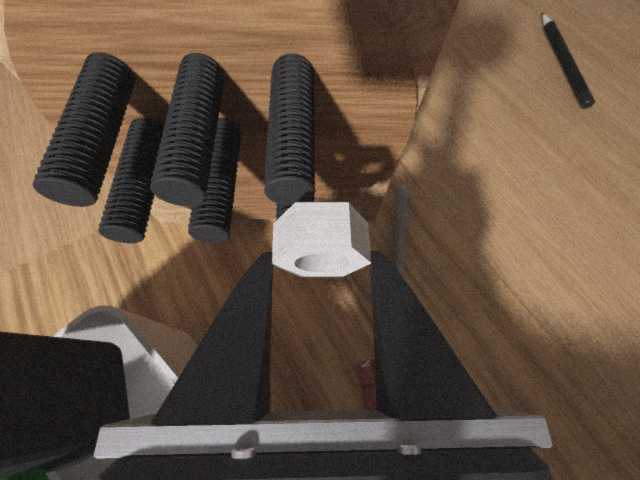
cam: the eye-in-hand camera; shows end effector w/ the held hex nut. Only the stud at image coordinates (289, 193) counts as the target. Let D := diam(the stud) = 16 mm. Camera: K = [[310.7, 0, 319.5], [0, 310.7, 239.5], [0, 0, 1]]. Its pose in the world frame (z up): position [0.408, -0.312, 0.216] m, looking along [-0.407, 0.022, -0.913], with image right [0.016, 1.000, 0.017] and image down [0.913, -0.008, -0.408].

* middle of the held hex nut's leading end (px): (320, 222)
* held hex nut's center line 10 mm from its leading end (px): (321, 252)
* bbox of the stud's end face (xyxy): [265, 179, 313, 205]
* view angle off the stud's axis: 58 degrees
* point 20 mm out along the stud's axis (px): (288, 254)
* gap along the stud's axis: 7.0 mm
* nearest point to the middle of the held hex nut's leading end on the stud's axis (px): (289, 213)
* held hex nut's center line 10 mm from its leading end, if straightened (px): (321, 252)
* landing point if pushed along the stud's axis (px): (320, 203)
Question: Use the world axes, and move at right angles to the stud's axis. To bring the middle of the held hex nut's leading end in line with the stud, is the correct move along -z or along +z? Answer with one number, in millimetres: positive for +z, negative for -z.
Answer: 5.9
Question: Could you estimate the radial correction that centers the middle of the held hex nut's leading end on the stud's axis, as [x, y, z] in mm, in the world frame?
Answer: [0.0, -9.5, 5.9]
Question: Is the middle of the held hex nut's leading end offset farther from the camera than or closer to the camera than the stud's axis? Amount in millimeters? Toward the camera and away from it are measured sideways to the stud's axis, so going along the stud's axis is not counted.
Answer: farther, 5.6 mm
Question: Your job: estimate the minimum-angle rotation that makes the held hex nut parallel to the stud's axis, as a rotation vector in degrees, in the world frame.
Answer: [0, 0, 0]
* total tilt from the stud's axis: 0 degrees
